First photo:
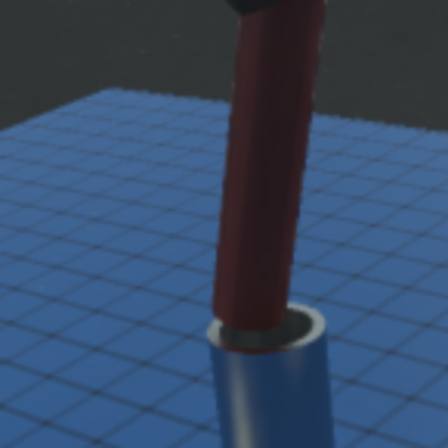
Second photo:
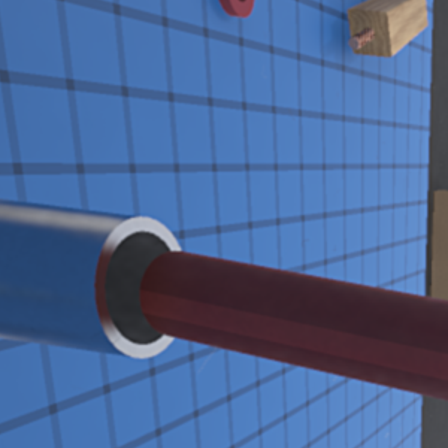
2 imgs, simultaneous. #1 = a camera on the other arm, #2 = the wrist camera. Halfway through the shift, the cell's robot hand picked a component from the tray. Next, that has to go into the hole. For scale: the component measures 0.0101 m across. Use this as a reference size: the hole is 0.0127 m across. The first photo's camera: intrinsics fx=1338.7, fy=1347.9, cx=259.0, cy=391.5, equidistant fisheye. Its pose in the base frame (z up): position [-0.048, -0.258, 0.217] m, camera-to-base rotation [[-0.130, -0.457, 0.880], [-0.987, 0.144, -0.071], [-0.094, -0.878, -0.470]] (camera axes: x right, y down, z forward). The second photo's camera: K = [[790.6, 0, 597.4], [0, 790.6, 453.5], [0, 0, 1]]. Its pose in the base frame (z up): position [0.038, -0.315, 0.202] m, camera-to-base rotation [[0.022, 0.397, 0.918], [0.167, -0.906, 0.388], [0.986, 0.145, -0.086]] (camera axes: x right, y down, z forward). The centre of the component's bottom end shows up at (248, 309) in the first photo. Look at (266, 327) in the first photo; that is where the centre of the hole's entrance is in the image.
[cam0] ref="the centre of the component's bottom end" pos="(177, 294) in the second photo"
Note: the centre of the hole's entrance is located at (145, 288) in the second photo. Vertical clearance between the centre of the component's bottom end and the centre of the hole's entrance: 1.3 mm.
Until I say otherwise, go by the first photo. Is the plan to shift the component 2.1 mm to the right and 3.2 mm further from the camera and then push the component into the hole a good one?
No. That move goes the wrong way. Swing the component's tail end 10° to the left and 10° further from the camera, pivoting on its tip. Move the component 2.1 mm to the right and 3.2 mm nearer to the camera. Then push it straight in.
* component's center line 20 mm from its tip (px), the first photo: (263, 177)
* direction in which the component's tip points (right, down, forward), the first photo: [-0.10, 0.79, 0.60]
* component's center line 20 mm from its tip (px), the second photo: (315, 323)
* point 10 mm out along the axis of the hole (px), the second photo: (229, 300)
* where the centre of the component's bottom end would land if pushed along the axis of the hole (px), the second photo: (166, 292)
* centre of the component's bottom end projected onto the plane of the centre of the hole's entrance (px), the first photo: (249, 318)
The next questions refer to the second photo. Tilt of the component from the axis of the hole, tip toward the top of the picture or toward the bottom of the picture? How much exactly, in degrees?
3° up
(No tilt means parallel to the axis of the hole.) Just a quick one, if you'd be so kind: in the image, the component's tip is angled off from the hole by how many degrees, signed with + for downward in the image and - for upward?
-3°
